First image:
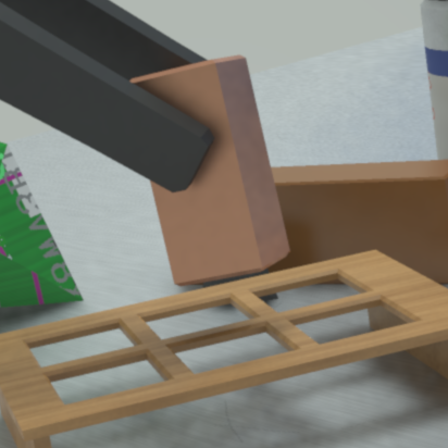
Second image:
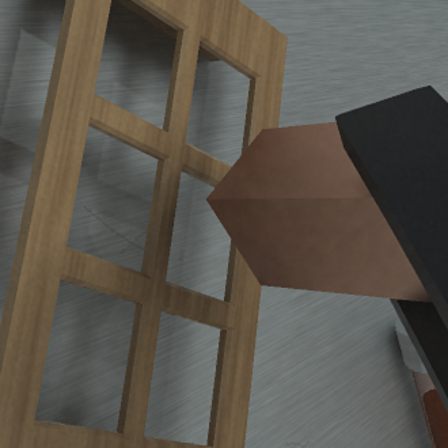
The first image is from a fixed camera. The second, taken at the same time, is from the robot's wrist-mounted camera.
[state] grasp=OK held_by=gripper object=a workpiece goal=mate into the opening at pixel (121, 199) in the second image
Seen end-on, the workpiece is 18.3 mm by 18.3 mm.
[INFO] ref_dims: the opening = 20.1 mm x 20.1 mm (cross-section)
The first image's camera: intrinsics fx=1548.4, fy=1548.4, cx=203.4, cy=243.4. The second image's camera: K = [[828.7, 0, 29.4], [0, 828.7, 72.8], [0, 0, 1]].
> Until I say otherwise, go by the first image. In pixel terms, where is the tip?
(234, 271)
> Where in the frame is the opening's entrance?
(197, 315)
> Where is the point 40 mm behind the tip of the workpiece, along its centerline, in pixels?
(187, 71)
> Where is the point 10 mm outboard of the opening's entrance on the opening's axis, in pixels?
(189, 269)
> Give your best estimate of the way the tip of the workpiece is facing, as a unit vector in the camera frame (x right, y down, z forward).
[0.23, 0.97, 0.09]
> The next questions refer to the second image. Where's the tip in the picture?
(257, 205)
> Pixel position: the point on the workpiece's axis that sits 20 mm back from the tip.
(362, 205)
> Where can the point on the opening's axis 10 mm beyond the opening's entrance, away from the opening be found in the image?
(171, 200)
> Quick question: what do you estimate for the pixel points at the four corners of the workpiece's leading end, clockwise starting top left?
(258, 136), (304, 211), (257, 277), (207, 199)
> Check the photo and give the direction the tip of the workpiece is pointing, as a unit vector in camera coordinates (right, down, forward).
[-0.55, 0.13, 0.83]
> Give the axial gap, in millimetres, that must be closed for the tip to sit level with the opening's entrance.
13 mm
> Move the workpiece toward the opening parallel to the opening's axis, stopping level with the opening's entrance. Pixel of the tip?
(193, 205)
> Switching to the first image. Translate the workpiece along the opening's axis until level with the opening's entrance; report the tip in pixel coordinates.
(243, 334)
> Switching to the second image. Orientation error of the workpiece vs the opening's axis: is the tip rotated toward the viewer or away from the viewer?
Away
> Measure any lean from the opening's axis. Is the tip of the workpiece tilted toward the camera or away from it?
away
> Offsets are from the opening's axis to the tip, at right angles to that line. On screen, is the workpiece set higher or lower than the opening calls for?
lower
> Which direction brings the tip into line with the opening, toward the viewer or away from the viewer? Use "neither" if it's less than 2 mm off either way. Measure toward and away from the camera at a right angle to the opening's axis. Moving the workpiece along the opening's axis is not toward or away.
Toward
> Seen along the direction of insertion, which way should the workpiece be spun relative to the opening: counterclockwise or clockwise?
It should be spun counterclockwise.
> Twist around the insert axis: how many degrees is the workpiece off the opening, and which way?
34°, clockwise
